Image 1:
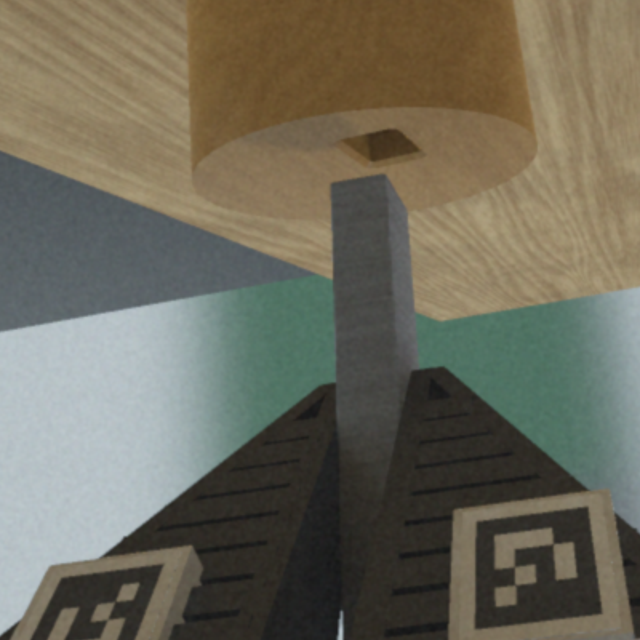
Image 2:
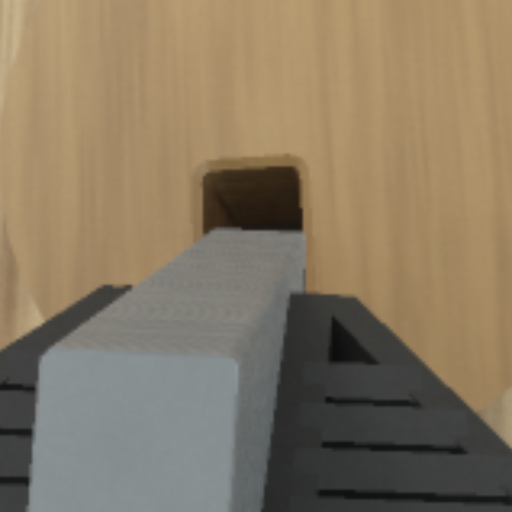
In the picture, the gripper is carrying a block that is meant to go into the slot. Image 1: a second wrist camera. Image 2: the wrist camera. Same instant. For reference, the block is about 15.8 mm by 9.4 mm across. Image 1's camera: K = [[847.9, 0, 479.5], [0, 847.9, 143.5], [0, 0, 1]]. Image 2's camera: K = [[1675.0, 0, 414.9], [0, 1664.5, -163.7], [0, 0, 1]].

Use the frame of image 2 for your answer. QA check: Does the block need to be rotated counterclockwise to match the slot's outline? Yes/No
Yes
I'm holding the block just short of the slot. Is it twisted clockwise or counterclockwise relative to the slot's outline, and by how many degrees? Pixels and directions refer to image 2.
Clockwise, 6.6 degrees.
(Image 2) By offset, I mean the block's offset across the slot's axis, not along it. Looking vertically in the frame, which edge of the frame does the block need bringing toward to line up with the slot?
The top edge
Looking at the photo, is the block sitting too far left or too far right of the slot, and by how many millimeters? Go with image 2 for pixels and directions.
Too far right, 0.9 mm
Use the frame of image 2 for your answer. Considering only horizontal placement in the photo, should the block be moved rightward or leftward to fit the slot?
It should be moved leftward.
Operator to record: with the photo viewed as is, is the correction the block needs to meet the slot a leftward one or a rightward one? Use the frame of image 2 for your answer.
Leftward
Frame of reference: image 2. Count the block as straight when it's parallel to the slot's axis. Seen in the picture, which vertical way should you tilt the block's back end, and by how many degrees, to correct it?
Up, 10.1°
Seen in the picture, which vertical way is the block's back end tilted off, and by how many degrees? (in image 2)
Down, 10.1°
